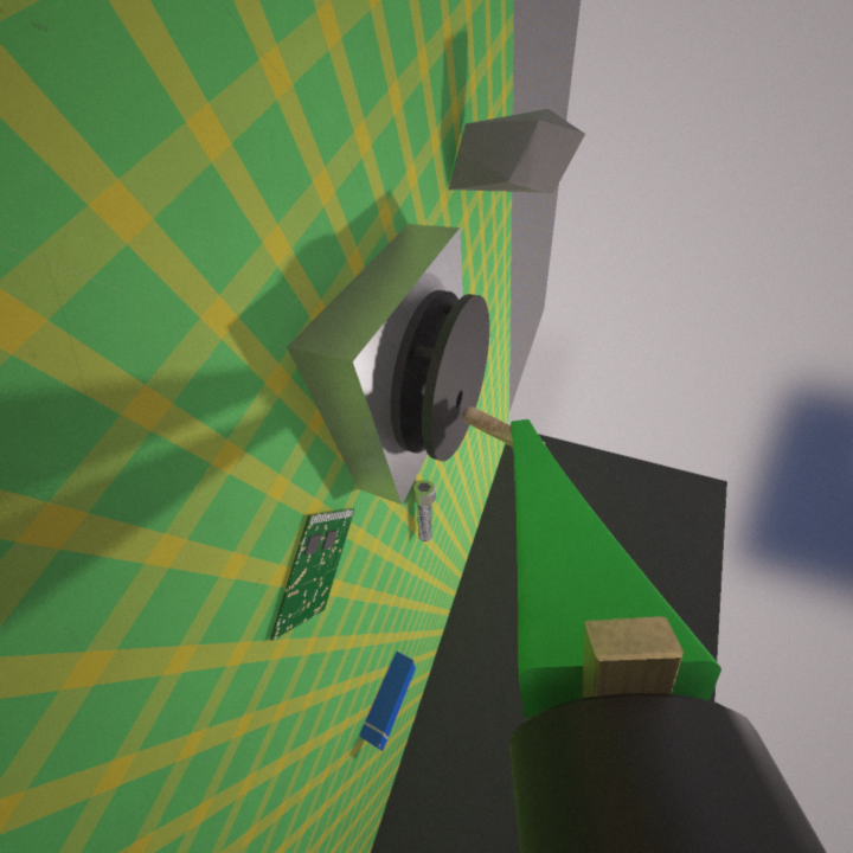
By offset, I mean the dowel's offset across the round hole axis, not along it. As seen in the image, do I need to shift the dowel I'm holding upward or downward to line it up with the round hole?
upward

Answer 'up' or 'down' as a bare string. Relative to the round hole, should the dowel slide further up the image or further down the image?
up

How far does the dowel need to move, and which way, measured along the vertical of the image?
5 mm toward the top

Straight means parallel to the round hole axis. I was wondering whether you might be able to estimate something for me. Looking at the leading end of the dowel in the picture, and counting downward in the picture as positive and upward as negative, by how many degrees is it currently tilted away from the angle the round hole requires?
-13.0°

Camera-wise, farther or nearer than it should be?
Farther
